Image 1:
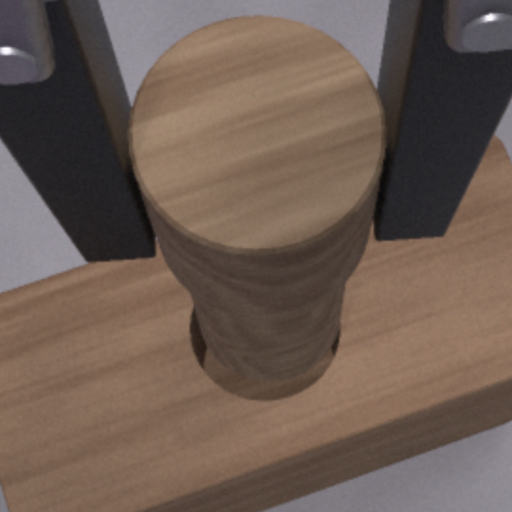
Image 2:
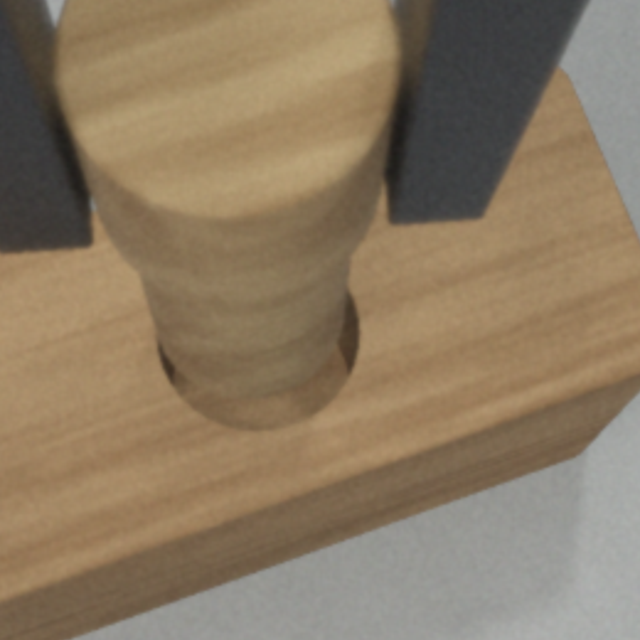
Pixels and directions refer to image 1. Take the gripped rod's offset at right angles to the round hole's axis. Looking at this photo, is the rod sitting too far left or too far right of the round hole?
It's sitting too far right.
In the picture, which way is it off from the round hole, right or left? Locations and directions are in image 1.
right
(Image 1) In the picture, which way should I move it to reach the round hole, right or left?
left
